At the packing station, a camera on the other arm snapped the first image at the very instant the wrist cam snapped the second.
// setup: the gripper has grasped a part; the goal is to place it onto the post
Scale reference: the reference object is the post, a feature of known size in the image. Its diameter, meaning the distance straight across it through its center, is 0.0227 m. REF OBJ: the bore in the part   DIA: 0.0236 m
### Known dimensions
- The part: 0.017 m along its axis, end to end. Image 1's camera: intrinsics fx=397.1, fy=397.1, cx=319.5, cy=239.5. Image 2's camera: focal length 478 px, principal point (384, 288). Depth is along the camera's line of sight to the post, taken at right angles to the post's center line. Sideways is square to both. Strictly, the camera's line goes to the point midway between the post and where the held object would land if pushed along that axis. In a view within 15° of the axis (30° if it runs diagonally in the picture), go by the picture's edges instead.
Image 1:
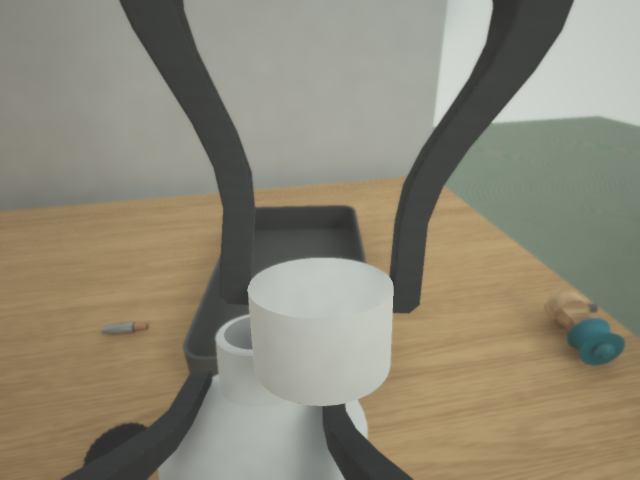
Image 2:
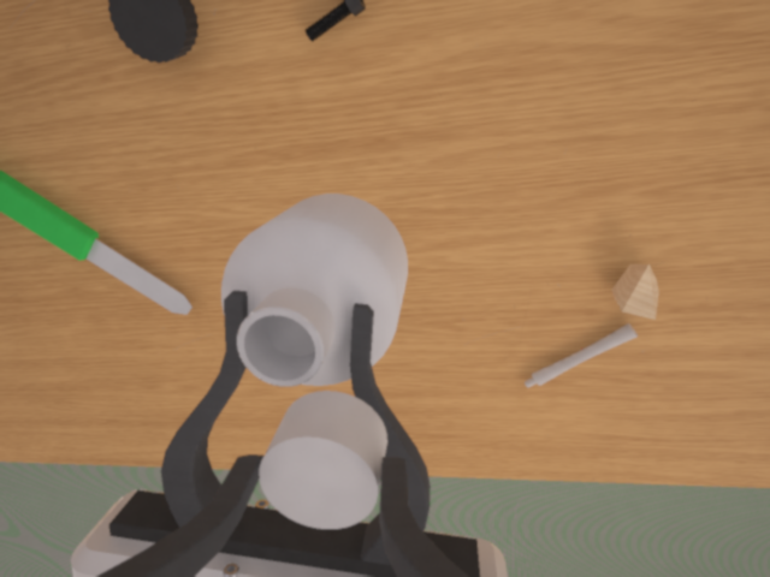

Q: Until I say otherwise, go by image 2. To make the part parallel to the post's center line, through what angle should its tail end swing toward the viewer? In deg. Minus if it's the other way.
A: +3.3

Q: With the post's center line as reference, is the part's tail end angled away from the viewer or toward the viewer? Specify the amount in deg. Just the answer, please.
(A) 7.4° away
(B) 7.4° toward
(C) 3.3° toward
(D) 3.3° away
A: D

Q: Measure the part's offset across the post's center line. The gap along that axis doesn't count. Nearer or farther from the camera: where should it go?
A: nearer
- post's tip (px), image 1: (260, 330)
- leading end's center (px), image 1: (322, 359)
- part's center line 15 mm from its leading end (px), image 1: (320, 292)
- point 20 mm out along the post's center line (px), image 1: (257, 256)
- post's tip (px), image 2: (279, 348)
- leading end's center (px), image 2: (334, 434)
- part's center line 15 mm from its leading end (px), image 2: (319, 478)
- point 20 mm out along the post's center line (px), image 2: (249, 392)
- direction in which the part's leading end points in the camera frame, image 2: [0.13, -0.40, 0.91]
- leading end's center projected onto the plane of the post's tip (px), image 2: (337, 424)
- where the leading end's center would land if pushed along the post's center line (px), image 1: (322, 378)

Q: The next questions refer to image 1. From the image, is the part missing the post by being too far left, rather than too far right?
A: No

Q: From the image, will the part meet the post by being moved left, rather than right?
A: Yes
